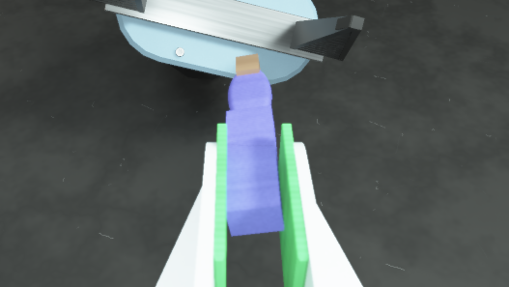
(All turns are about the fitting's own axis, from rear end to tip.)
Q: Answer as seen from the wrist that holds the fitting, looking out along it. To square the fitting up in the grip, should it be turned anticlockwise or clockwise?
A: clockwise
